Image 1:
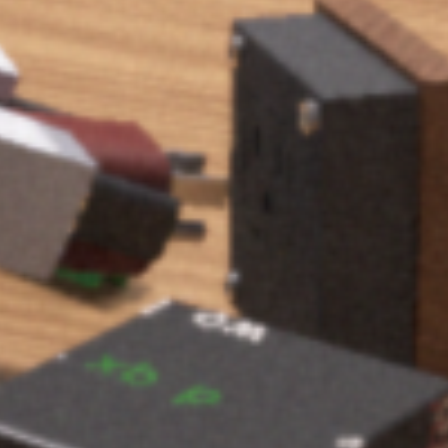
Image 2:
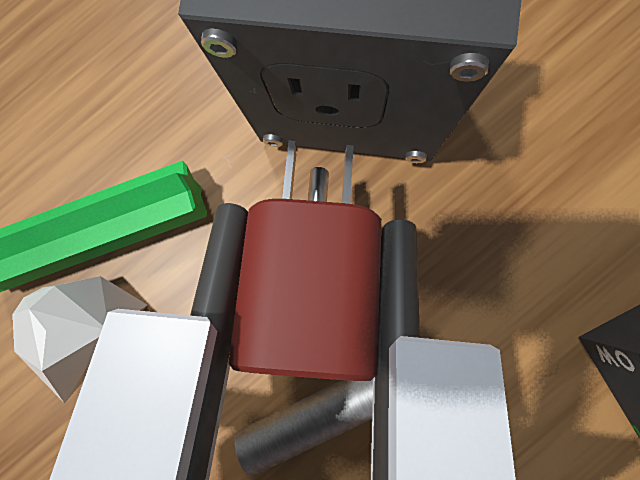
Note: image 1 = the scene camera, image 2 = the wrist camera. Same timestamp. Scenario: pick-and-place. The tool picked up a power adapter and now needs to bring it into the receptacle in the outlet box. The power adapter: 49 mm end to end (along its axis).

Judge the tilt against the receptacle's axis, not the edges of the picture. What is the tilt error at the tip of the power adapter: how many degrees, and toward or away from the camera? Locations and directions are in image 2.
12° away from the camera
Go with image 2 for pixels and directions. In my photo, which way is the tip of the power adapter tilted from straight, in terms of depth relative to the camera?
Away from the camera
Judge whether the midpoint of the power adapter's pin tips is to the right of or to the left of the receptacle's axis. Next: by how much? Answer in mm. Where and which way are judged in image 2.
right, 1 mm
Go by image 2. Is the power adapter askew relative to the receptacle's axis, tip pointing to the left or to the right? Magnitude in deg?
left, 3 degrees
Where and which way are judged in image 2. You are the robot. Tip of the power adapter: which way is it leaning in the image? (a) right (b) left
b
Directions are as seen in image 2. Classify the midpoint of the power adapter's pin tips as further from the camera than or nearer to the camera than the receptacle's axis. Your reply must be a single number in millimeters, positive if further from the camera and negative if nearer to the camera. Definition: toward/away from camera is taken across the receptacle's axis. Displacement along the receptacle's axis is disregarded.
5
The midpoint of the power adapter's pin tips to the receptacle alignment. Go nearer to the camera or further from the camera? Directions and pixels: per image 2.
nearer
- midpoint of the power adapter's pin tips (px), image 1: (209, 204)
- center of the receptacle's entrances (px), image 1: (266, 175)
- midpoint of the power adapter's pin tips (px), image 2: (320, 159)
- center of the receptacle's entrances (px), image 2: (326, 100)
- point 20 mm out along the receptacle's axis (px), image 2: (313, 186)
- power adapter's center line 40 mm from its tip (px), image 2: (306, 330)
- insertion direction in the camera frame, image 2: [0.14, -0.99, 0.08]
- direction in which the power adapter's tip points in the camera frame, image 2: [0.07, -0.96, 0.28]
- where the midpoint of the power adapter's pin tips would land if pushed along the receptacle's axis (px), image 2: (327, 109)
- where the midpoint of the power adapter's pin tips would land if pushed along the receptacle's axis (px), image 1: (266, 199)
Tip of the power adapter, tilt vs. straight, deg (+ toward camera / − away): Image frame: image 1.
-8°
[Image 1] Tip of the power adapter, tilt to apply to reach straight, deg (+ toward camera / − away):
8°
